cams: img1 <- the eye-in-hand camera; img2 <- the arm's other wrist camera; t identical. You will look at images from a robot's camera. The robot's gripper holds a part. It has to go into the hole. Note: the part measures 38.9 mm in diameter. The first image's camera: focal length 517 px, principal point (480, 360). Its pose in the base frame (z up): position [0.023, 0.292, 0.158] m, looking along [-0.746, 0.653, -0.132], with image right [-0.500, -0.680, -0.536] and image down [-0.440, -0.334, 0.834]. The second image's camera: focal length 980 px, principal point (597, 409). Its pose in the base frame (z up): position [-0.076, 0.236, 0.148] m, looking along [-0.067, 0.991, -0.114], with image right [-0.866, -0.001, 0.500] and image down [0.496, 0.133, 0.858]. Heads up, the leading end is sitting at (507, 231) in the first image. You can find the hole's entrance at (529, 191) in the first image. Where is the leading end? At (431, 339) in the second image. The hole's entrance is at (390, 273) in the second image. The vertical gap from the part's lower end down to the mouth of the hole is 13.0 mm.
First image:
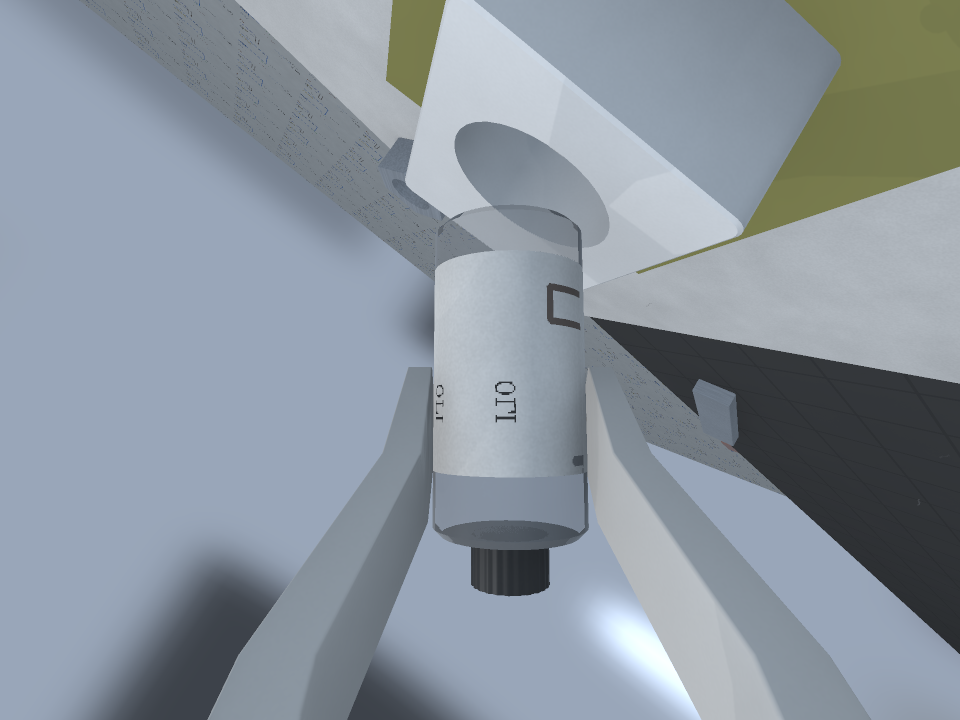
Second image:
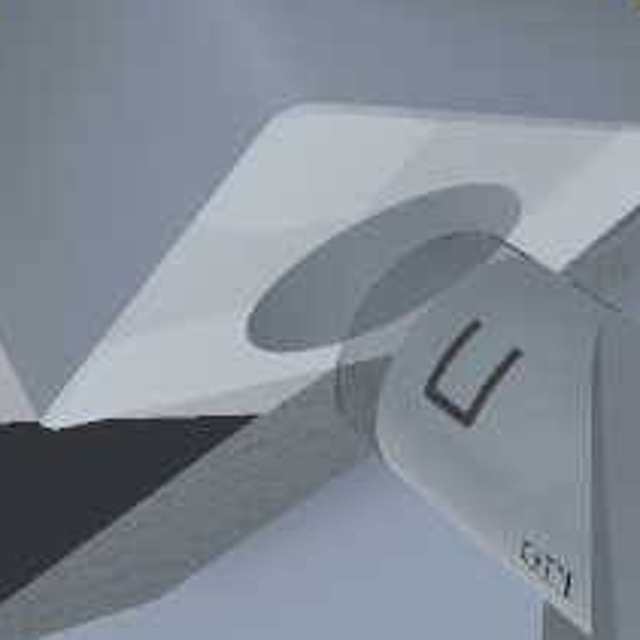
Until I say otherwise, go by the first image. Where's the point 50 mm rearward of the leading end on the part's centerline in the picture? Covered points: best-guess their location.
(509, 419)

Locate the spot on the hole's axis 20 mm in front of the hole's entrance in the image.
(490, 250)

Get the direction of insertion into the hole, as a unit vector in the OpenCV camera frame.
[0.54, -0.83, 0.13]

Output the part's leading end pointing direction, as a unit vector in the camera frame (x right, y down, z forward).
[0.00, -0.99, 0.12]

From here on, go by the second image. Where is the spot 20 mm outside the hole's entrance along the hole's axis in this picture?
(450, 379)

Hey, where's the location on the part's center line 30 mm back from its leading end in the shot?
(564, 435)

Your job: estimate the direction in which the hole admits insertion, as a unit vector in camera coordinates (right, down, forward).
[-0.50, -0.86, 0.11]

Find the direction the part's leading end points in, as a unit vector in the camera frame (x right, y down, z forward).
[-0.72, -0.50, 0.48]

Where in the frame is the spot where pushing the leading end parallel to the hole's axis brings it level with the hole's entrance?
(391, 269)

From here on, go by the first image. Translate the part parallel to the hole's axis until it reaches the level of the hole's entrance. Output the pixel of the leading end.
(533, 193)

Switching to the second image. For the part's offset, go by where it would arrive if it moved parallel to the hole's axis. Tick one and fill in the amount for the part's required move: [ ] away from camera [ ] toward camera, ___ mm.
Away from camera, 1 mm

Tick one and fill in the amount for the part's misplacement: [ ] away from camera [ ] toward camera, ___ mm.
Toward camera, 1 mm

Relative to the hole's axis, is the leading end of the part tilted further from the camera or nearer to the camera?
further

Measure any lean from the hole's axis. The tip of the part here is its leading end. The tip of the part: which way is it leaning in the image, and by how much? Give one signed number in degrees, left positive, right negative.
19°

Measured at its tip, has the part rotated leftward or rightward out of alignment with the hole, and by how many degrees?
Leftward, 19°
